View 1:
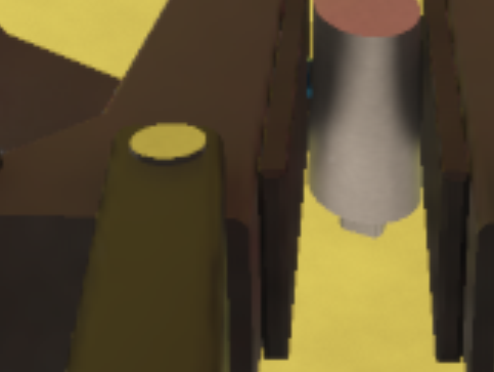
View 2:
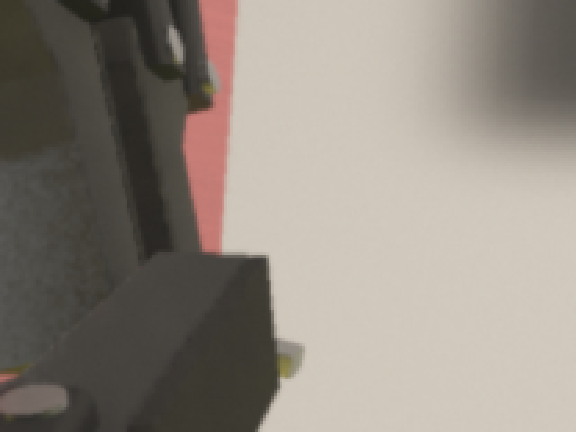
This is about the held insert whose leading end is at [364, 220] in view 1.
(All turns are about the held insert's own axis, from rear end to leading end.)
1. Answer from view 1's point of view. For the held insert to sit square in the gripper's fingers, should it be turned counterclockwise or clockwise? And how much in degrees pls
Counterclockwise, 17 deg
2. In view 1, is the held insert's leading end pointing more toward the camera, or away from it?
Away
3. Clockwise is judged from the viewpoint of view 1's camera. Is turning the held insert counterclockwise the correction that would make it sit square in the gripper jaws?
Yes
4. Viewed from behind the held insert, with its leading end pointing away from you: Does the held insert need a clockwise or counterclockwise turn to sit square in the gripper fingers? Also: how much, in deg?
Counterclockwise, 17 deg
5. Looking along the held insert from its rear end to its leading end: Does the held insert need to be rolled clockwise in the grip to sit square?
No
